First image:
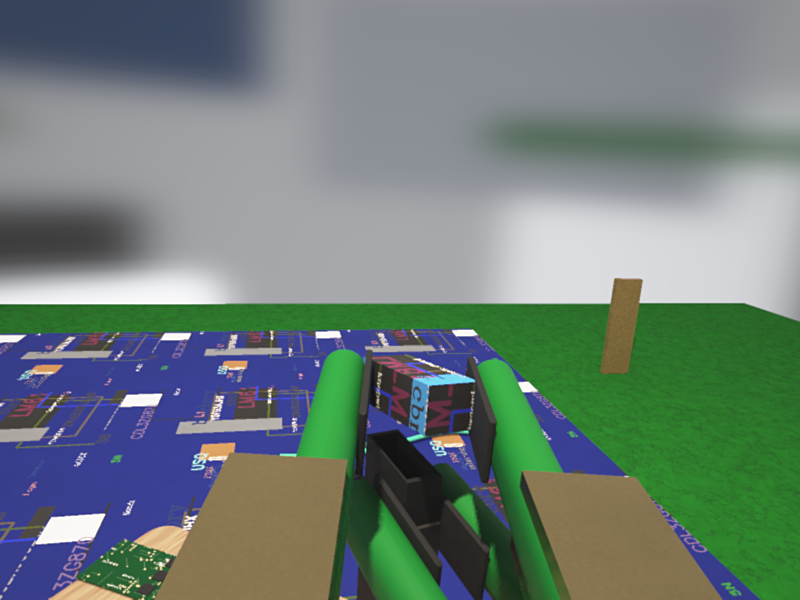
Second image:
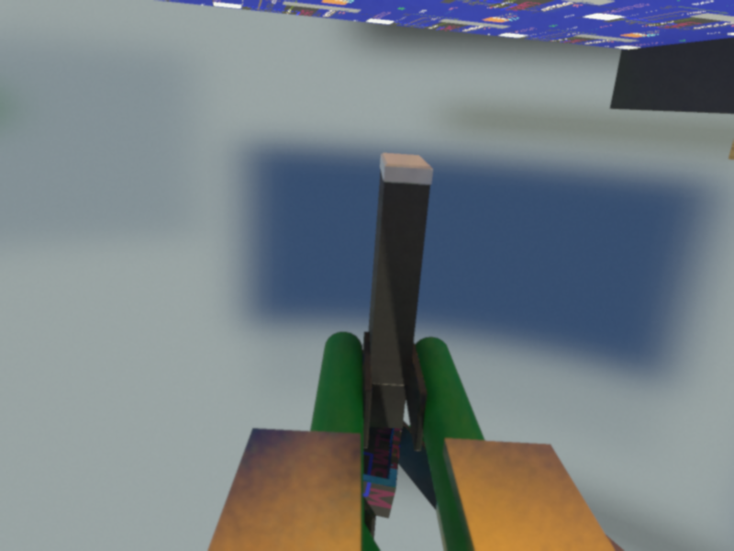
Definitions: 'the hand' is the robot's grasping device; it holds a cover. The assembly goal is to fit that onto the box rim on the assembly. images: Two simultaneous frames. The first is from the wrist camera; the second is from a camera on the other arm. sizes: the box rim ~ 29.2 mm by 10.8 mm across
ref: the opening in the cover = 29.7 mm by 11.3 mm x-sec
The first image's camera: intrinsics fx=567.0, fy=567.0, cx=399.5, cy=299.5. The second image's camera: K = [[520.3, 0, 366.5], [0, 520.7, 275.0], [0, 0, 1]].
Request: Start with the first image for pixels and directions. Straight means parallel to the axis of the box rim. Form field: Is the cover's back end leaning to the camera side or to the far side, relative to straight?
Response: The back end leans 9° to the far side.
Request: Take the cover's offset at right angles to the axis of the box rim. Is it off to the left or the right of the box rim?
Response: right
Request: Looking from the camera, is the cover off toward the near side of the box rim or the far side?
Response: Near side
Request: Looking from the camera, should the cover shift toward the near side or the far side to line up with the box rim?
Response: Far side
